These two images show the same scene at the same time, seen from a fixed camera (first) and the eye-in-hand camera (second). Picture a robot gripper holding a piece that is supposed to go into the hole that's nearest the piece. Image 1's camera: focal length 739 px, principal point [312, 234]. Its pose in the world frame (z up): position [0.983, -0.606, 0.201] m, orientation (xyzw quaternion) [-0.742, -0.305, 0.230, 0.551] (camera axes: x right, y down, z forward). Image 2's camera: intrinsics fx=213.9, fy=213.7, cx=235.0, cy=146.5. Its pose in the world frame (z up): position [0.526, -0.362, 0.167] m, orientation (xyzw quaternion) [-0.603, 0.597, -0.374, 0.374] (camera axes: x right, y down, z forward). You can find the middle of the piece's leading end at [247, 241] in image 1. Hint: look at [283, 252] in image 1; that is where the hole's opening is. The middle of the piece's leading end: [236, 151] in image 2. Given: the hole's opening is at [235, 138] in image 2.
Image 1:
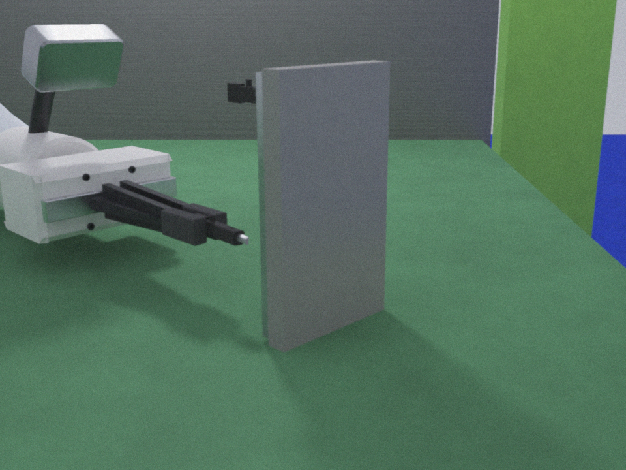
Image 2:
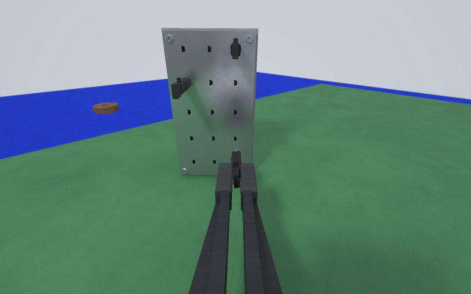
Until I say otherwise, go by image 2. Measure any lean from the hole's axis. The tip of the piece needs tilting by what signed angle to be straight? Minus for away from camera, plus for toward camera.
+2°

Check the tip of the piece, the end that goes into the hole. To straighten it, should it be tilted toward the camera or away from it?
Toward the camera

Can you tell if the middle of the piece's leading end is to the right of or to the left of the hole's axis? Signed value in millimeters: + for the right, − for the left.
1.2

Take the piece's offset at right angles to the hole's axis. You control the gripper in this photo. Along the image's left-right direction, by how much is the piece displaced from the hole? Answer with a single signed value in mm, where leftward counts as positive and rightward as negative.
-1.2 mm

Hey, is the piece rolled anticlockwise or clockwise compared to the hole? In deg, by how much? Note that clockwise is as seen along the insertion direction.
Hard to tell from this view: probably between 7 degrees clockwise and 27 degrees anticlockwise. I'd look again from closer, or from another side.

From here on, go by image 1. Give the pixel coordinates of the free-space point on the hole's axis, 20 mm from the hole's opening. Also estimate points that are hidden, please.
[258, 244]

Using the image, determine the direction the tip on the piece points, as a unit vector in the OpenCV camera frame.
[0.71, 0.24, -0.66]

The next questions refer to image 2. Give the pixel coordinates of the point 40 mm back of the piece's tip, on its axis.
[236, 176]

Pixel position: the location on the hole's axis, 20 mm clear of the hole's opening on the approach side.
[235, 147]

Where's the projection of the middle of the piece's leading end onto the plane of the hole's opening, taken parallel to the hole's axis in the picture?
[236, 138]

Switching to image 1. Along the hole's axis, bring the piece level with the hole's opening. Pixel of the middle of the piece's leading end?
[282, 252]
